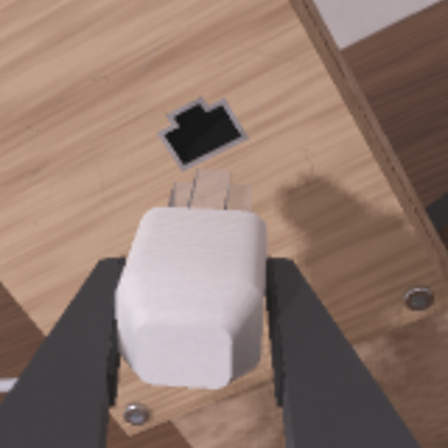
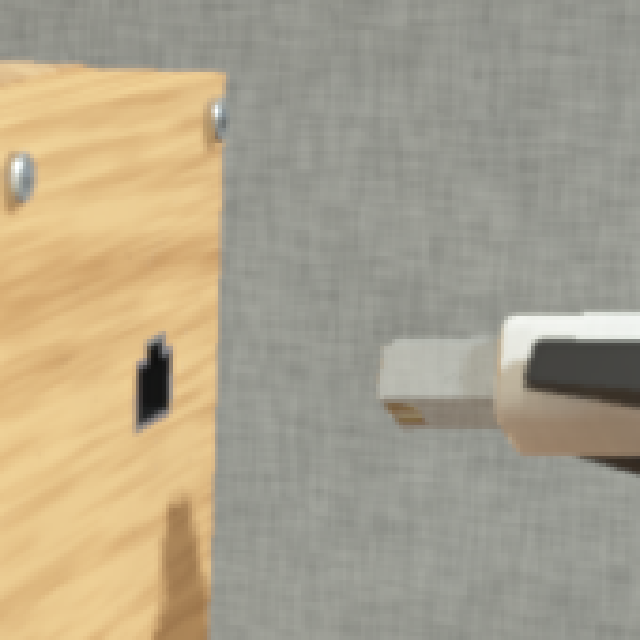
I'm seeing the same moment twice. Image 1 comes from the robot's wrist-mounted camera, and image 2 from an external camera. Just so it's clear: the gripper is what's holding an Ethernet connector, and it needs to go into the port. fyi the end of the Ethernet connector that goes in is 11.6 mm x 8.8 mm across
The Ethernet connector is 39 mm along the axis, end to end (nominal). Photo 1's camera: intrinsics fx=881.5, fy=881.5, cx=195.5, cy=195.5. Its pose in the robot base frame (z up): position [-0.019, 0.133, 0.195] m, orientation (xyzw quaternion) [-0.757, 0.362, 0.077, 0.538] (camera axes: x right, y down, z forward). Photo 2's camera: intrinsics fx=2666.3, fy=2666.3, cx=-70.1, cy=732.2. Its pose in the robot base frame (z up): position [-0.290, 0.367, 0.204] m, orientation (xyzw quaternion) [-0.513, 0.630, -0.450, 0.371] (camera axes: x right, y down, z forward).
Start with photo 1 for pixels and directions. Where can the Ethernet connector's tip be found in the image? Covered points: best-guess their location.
(213, 202)

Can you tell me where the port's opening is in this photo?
(202, 135)

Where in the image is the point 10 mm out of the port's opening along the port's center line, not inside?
(200, 161)

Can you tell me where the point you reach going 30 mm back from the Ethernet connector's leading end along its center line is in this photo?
(191, 311)

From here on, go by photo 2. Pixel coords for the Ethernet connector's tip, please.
(390, 389)

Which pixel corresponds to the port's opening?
(153, 388)

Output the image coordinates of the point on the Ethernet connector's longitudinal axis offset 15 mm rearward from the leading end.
(511, 387)

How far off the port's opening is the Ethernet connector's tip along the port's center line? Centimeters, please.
3.0 cm

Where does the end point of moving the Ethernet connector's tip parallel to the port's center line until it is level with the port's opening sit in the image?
(164, 371)

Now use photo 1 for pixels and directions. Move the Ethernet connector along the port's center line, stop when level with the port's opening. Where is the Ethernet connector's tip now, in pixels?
(218, 118)

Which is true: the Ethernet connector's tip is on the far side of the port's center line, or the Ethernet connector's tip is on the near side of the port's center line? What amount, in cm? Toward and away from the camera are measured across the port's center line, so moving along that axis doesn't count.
Near side, 0.4 cm

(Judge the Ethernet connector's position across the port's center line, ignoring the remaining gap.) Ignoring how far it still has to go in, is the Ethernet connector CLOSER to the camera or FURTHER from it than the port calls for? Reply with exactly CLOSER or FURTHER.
CLOSER

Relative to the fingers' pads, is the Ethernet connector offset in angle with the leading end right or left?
Right

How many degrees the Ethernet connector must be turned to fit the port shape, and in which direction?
31° counterclockwise

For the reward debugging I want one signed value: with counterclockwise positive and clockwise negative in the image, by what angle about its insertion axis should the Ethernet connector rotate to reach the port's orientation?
31°

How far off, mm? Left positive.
-3 mm

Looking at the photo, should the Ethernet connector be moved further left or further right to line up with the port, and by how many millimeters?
Further left, 3 mm

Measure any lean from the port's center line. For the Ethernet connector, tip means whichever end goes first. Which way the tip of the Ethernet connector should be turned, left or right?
It should be turned to the left.

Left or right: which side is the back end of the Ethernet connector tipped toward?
Left

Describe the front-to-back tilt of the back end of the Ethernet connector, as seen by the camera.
Leaning toward the camera
